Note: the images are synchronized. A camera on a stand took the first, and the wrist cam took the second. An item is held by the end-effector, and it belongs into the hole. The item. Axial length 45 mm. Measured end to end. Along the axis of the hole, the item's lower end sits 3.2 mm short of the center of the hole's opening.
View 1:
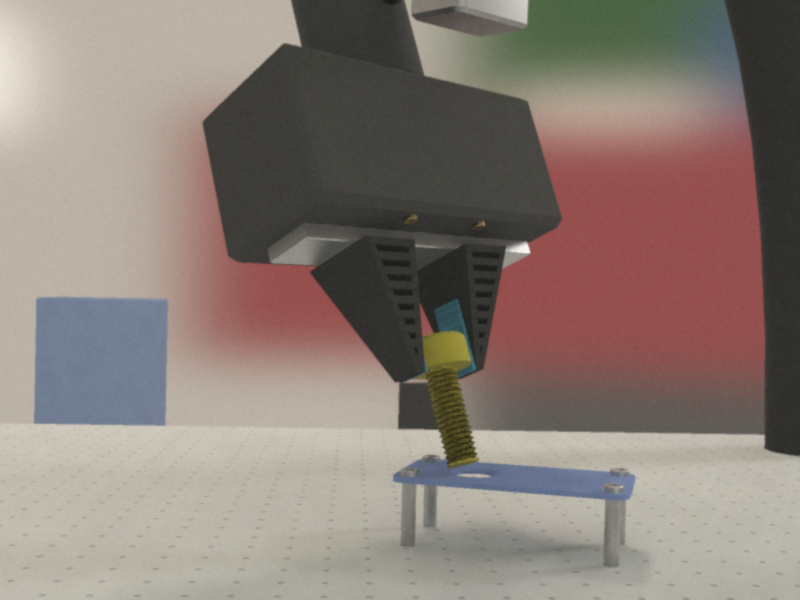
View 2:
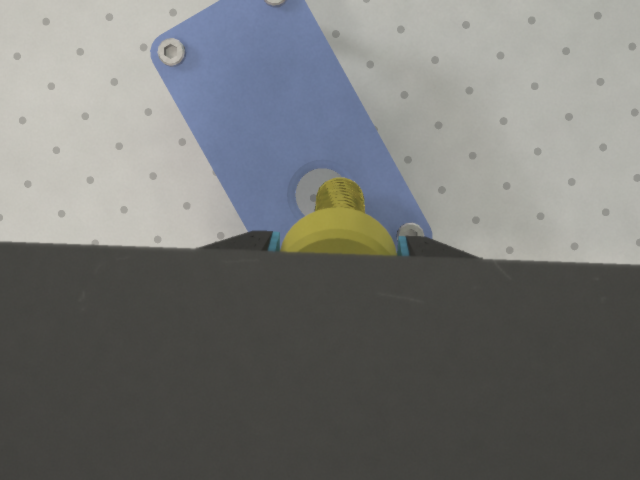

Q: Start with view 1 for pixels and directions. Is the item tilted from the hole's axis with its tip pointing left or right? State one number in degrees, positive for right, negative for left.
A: 15.5
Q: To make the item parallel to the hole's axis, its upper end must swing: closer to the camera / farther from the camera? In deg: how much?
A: 15.8° closer
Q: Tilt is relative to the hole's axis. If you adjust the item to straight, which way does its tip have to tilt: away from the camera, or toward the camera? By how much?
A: Away from the camera, 15.8 degrees
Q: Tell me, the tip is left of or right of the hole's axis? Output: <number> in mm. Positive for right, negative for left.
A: -3.8
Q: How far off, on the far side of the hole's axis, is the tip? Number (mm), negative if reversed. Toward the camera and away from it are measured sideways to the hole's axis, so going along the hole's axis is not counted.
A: -2.6
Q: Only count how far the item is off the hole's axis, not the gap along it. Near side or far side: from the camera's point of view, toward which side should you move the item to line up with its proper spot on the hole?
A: Far side
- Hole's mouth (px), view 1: (474, 472)
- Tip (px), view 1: (463, 464)
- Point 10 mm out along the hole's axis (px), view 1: (474, 443)
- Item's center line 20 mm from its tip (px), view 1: (449, 408)
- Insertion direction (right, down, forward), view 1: [-0.02, 1.00, 0.01]
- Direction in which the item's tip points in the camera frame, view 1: [0.23, 0.94, -0.27]
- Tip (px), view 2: (340, 199)
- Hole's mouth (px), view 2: (322, 195)
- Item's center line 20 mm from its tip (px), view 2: (339, 232)
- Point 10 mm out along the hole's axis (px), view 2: (321, 193)
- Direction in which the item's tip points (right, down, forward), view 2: [0.04, -0.42, 0.91]
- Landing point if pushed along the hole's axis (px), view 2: (340, 199)
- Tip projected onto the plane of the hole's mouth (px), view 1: (463, 473)
